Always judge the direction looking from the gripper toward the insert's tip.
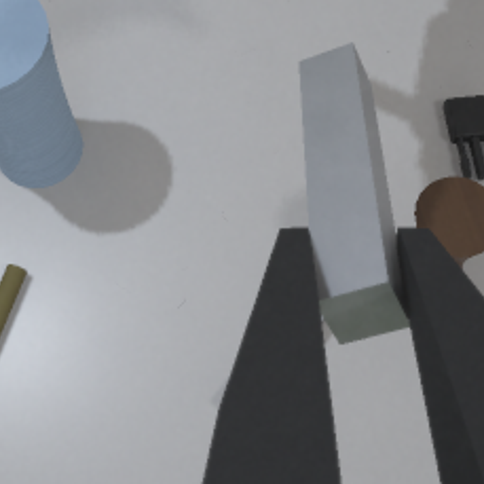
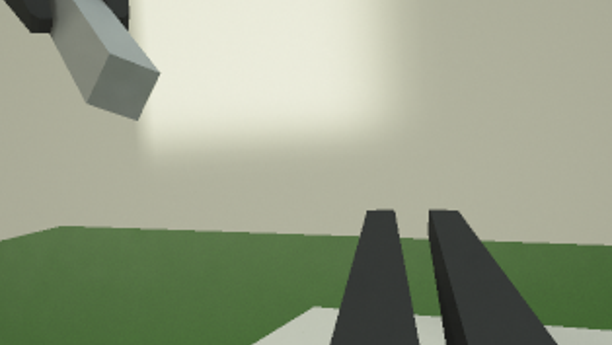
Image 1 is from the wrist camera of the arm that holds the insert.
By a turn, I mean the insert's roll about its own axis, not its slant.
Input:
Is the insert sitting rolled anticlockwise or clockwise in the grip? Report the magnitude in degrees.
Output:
Anticlockwise, 24°
